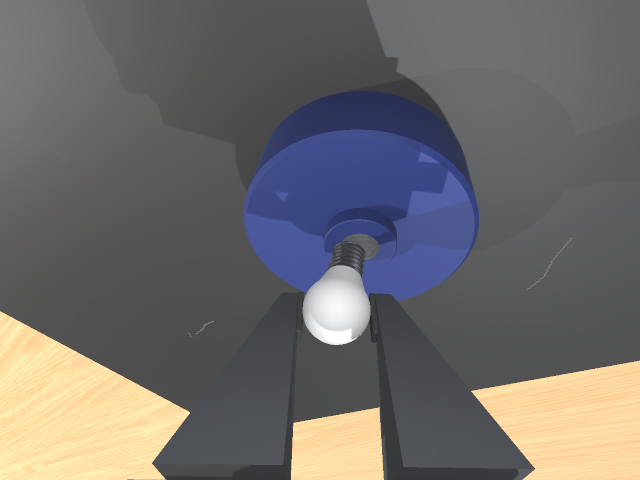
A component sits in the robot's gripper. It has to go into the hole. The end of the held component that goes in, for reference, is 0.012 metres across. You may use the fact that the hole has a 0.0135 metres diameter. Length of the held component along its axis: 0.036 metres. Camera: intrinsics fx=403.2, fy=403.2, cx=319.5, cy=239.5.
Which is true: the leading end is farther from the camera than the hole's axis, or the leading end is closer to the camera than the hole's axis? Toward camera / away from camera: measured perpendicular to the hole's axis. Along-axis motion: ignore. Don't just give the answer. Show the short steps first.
Leading end at x=349, y=252, hole at x=359, y=247
Gap along the axis ≈ 0.7 mm
Pushed straight in, it lands at x=349, y=250
Its miss has a component of 3.9 px farther from the camera
Scale that way ≈ 1.97 px/mm
Offset = 3.9 / 1.97 = 2.0 mm
Answer: Farther
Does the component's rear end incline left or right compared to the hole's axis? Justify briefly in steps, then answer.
Leading end at x=349, y=252
30 mm back along its center line: x=333, y=322
If it were straight, that would be at x=343, y=323
The difference has a component of 10.2 px left
At about 3.3 px/mm, that's 10.2 / 3.3 = 3.1 mm
Its rear end leans asin(3.1 / 30) = 6° that way, so its leading end points right
Answer: Left
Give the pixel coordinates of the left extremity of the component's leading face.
x=333, y=249
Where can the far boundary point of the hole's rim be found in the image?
x=358, y=260
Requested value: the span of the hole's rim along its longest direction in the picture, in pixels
38 px
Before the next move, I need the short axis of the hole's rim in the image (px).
27 px
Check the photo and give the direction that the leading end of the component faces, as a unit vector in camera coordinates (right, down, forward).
[0.21, -0.69, 0.69]
